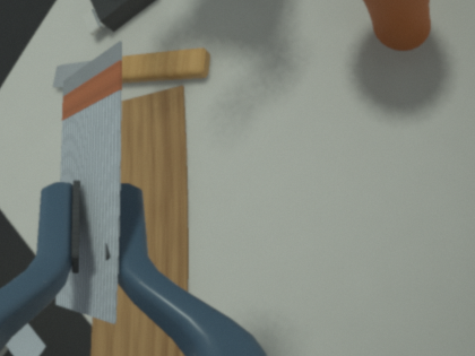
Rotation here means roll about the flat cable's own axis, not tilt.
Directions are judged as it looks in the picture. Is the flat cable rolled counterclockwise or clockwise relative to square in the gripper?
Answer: clockwise
